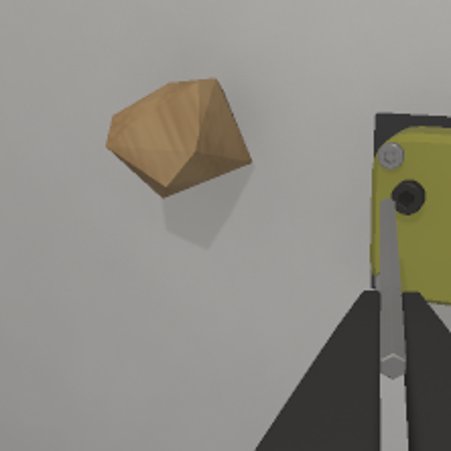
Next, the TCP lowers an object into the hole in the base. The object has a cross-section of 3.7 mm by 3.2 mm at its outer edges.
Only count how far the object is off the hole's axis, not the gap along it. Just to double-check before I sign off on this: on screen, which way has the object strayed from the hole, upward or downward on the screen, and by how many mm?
Upward, 3.6 mm
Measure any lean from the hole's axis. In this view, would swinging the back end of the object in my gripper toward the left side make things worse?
No
